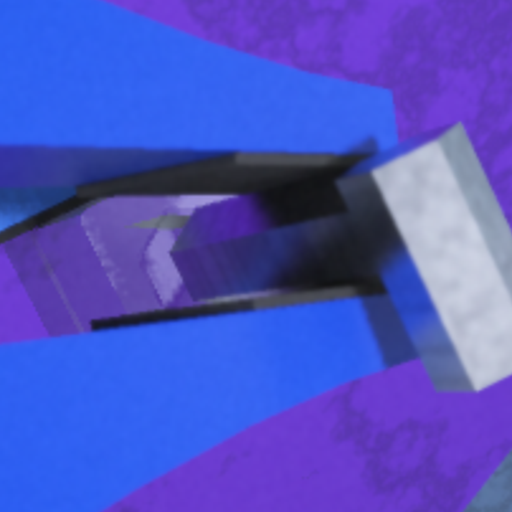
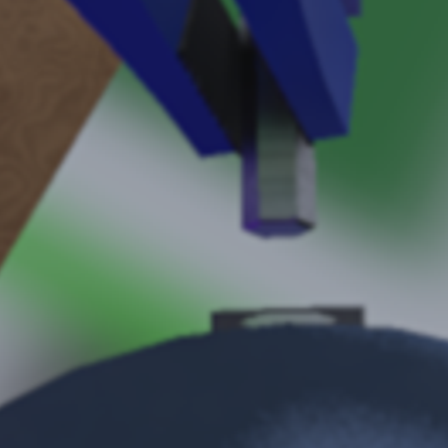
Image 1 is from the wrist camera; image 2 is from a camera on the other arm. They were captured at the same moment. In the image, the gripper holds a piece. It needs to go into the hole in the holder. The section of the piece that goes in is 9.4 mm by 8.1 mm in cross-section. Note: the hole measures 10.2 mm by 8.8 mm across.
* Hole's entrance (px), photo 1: [194, 261]
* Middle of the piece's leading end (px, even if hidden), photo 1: [216, 256]
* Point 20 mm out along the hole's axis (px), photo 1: [297, 240]
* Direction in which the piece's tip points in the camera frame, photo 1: [-0.57, 0.13, 0.81]
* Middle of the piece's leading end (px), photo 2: [279, 231]
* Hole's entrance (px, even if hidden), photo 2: [287, 320]
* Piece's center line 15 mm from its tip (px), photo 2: [276, 114]
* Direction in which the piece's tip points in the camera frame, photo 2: [0.04, 0.90, -0.43]
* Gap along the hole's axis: 1.03 cm
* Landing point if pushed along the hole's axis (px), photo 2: [281, 317]
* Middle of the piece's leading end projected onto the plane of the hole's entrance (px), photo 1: [168, 266]
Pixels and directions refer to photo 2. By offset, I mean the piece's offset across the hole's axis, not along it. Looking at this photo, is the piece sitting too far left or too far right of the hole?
It's sitting too far left.
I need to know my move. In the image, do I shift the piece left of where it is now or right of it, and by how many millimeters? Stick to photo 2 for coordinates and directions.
Right of it, 0.8 mm
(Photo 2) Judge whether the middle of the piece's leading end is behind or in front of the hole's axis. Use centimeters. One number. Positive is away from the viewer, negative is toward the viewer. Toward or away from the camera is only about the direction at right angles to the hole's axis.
-0.26
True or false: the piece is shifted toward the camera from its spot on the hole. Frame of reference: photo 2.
True
